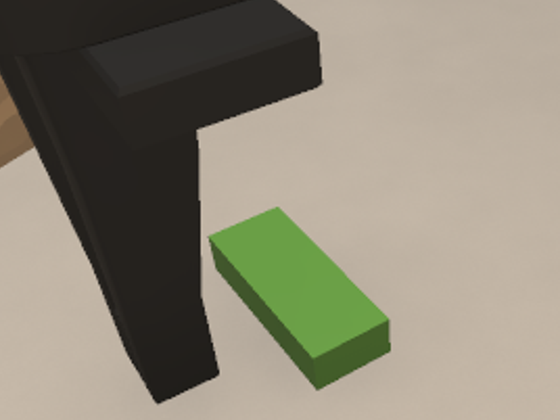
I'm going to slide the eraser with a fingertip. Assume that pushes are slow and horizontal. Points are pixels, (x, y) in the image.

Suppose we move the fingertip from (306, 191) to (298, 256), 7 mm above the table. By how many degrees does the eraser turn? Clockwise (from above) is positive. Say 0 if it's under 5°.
-14
